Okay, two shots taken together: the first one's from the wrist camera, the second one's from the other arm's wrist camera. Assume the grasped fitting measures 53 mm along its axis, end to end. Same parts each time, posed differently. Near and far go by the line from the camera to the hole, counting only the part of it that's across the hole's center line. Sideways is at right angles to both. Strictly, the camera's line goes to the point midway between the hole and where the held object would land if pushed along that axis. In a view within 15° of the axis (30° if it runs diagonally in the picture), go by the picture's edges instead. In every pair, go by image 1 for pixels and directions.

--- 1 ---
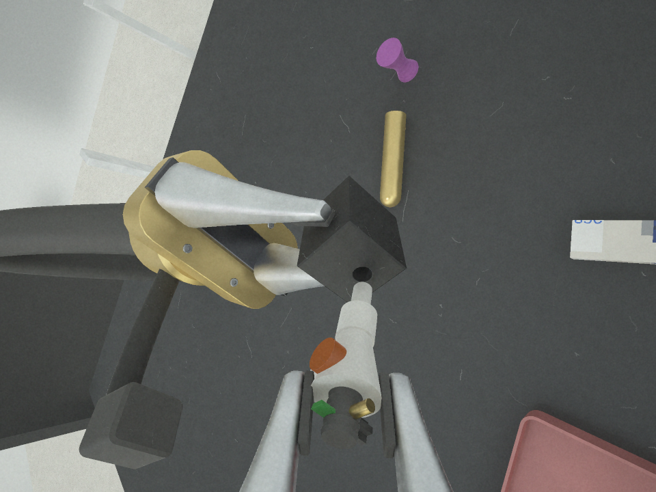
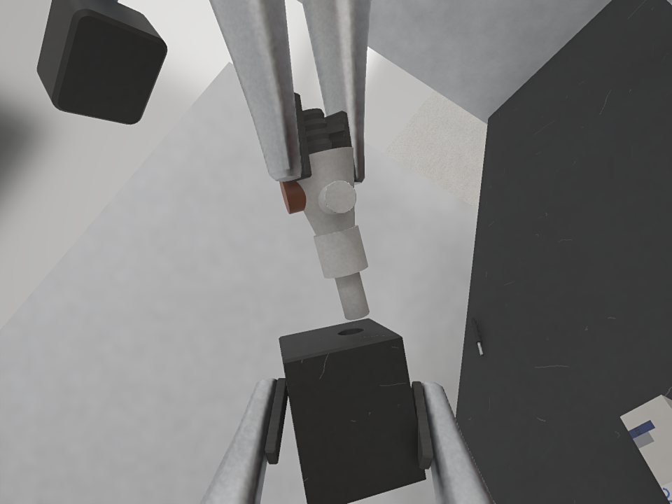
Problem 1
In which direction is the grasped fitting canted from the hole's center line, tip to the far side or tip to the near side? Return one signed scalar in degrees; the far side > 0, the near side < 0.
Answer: 1

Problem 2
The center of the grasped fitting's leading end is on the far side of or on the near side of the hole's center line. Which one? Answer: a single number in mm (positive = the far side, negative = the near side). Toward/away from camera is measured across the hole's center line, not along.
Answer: 2.9
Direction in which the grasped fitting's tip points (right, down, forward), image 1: [0.19, -0.56, 0.81]

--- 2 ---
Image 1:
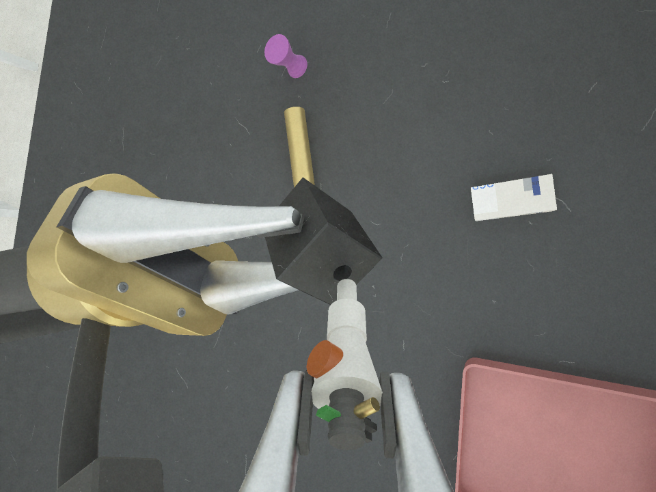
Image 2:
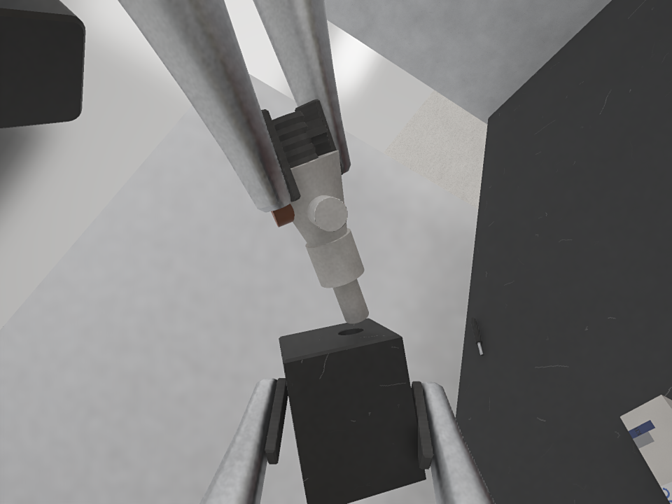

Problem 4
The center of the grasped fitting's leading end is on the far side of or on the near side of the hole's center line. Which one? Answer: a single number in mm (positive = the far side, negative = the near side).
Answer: 2.6
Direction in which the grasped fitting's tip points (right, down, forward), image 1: [0.04, -0.59, 0.80]

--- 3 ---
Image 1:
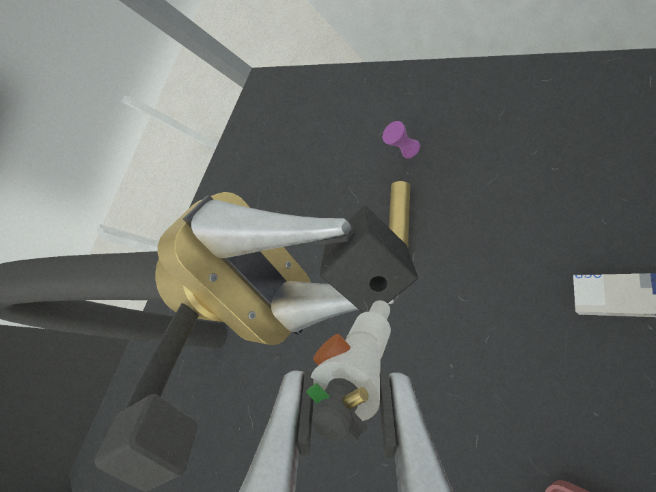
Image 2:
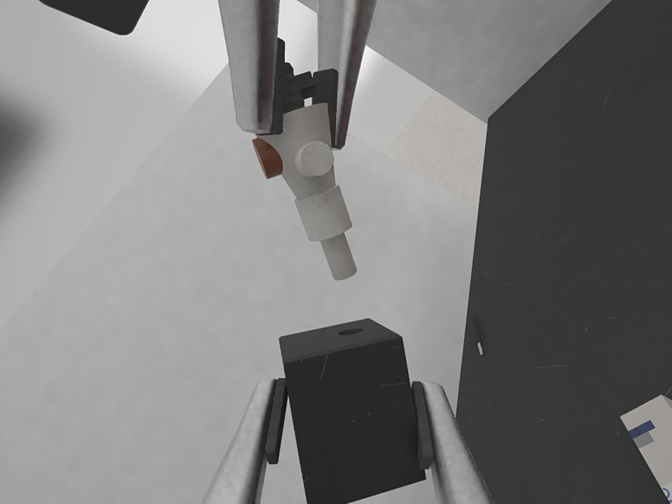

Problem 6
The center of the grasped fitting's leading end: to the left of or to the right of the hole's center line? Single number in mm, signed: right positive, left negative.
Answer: -0.2

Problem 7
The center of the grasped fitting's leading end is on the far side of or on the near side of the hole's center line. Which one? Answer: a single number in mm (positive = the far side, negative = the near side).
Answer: 1.3
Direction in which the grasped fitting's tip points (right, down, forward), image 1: [0.36, -0.36, 0.86]

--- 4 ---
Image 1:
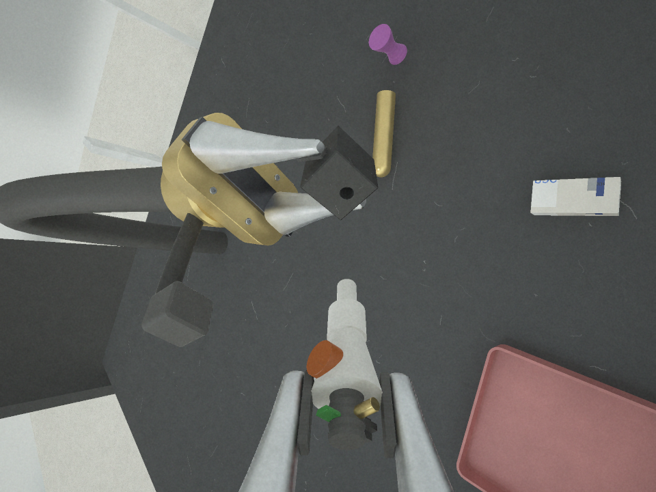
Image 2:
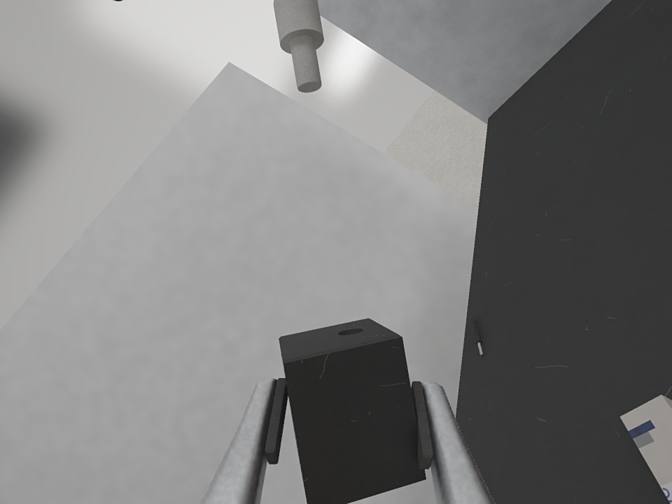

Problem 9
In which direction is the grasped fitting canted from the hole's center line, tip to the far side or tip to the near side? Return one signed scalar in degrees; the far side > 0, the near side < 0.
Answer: 0

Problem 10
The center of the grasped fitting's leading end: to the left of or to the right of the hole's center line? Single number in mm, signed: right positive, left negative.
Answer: 0.0

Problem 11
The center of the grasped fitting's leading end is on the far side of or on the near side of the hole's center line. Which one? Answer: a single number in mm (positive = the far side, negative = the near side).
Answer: 0.0
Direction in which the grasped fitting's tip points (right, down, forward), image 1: [0.04, -0.59, 0.80]
